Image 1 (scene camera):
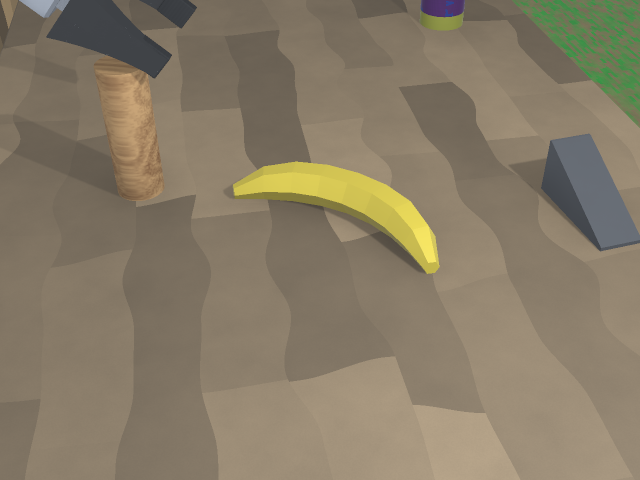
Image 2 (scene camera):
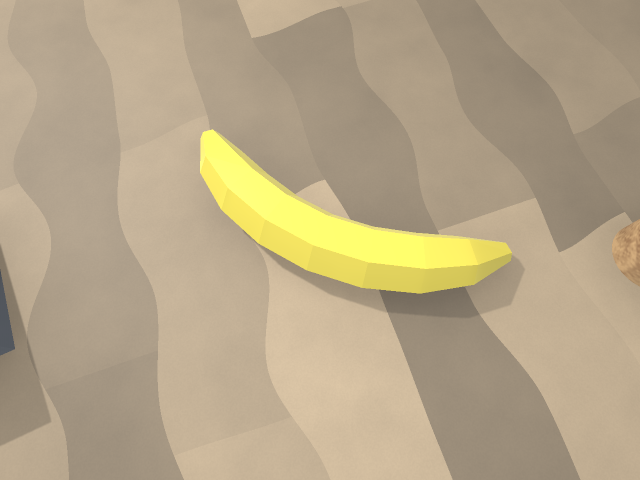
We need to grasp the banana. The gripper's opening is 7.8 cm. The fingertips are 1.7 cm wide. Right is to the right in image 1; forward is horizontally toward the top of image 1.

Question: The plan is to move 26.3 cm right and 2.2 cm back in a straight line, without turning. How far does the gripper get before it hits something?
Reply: All the way
